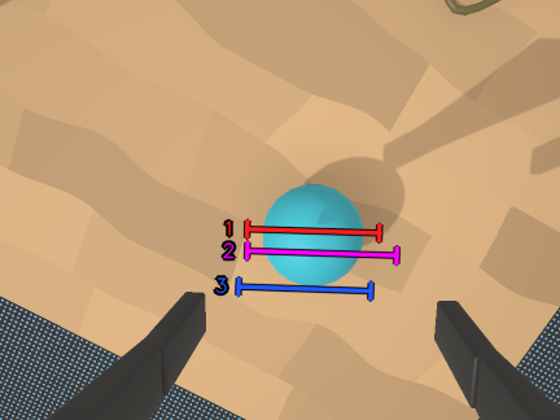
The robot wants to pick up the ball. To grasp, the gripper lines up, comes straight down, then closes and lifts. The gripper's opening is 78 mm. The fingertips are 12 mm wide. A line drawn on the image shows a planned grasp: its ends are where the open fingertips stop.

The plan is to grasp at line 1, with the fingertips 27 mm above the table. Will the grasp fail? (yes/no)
no
